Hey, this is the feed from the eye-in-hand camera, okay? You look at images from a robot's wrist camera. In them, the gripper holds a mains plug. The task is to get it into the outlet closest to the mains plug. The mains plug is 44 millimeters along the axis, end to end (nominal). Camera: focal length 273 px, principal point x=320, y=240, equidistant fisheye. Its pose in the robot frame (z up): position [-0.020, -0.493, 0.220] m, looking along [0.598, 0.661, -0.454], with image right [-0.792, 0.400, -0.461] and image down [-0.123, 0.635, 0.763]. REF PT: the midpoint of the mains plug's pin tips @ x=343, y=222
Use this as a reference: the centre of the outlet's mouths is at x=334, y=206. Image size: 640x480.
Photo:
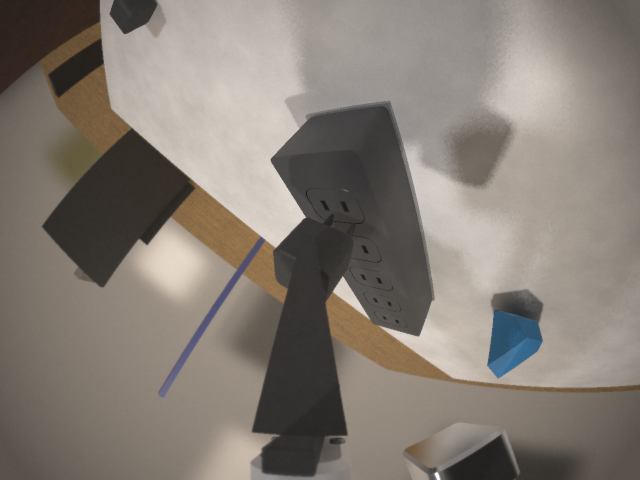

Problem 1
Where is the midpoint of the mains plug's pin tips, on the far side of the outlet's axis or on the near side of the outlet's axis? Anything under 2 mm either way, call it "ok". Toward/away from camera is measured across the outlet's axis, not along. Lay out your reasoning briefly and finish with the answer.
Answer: Tip at x=343, y=222, outlet at x=334, y=206
Gap along the axis ≈ 5.3 mm
Pushed straight in, it lands at x=347, y=215
Its miss has a component of 1.1 px to the far side
Scale that way ≈ 1.06 px/mm
Offset = 1.1 / 1.06 = 1.0 mm
Final answer: ok

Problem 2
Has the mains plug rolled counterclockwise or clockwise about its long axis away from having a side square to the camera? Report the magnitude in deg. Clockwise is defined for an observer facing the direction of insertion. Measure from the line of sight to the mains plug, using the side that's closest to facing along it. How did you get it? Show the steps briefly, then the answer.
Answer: Across its tip, its midline runs from x=331, y=217 to x=355, y=227
Square to the camera, that would run from x=332, y=214 to x=353, y=230
So it's rolled about 21° counterclockwise
Final answer: 21 degrees counterclockwise

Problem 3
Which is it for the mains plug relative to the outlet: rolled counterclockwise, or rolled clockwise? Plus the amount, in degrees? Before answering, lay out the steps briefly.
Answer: Across its tip, its midline runs from x=331, y=217 to x=355, y=227
Matched to the outlet, that would run from x=331, y=221 to x=355, y=223
So it's rolled about 23° clockwise
Final answer: 23 degrees clockwise

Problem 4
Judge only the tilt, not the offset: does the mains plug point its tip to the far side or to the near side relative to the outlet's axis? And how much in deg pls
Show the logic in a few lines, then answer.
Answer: If it were straight, the mains plug would be seen about 57° from end-on
It's seen about 45° from end-on
Its rear end leans 57 - 45 = 12° to the near side, so its tip points to the far side
Final answer: 12 degrees to the far side

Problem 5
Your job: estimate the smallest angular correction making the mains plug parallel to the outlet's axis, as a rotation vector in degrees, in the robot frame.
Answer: [-14, 4, 0]

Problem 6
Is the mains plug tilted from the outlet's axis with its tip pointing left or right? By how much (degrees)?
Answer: 6 degrees right

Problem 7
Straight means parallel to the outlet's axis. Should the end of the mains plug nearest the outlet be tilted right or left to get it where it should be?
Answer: left

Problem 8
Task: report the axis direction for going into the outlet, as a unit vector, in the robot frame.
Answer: [0.00, 0.00, -1.00]

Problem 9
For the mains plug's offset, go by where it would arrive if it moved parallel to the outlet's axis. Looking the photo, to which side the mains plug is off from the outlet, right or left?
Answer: Right

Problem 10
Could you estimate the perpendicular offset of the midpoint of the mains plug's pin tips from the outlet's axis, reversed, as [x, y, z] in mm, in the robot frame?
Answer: [5.5, -6.2, 0.0]

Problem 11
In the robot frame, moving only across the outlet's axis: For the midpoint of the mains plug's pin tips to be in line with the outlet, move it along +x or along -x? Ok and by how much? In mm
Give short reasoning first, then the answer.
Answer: Move right ≈ -8.2 mm, along [-0.75, 0.66, 0.00]
Move to the far side ≈ -1.1 mm, along [0.66, 0.75, 0.00]
x: -8.2 × -0.75 + -1.1 × 0.66 = 5.4 mm
Final answer: 5.4 mm +x
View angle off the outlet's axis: 55 degrees
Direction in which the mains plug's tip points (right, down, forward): [0.49, -0.60, 0.64]
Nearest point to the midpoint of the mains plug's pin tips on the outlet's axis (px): x=330, y=213
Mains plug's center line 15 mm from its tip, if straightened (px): x=330, y=244
